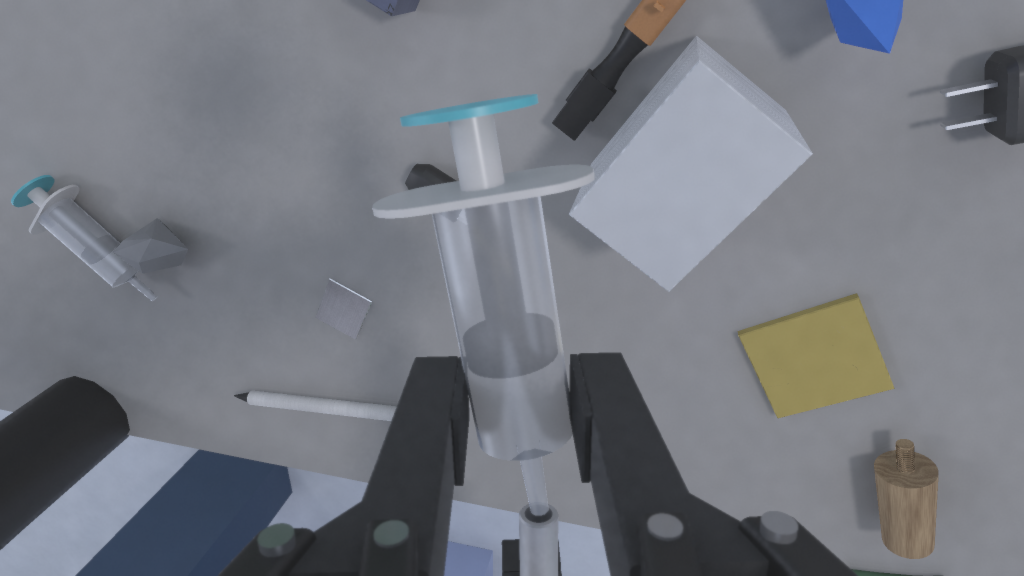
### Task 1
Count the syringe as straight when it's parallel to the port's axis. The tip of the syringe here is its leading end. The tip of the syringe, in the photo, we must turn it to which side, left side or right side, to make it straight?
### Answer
left
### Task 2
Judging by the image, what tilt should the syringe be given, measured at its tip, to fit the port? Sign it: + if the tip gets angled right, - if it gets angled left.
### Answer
-7.9°
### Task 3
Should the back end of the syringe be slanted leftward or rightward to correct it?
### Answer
It should be slanted rightward.
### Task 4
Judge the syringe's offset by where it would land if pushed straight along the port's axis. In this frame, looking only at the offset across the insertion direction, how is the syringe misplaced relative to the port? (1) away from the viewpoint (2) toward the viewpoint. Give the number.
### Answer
2
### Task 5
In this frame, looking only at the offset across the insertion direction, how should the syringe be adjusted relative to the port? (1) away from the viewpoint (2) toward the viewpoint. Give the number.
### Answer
1
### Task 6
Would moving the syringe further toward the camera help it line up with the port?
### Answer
No
